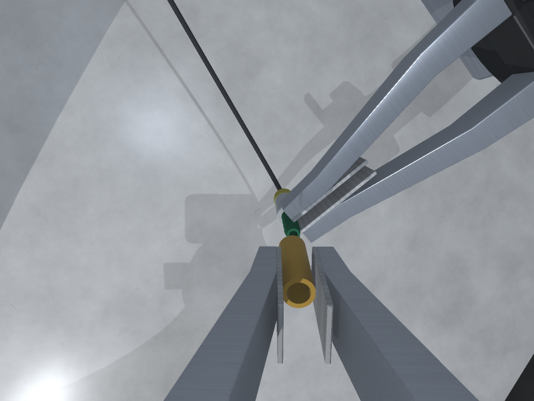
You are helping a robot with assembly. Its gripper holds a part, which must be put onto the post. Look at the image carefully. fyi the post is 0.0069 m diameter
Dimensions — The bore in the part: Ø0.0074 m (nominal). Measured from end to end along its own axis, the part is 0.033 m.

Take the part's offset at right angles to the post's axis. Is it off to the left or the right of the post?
left
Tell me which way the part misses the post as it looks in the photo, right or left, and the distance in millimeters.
Left, 1.7 millimeters
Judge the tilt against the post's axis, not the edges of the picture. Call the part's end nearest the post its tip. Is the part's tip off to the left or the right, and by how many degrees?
The right, 2°
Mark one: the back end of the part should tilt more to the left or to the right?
right
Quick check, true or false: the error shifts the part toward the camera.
False
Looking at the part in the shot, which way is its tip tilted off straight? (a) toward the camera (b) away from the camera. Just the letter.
a
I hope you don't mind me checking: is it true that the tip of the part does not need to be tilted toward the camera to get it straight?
Yes
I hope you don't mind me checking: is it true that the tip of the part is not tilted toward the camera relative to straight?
No
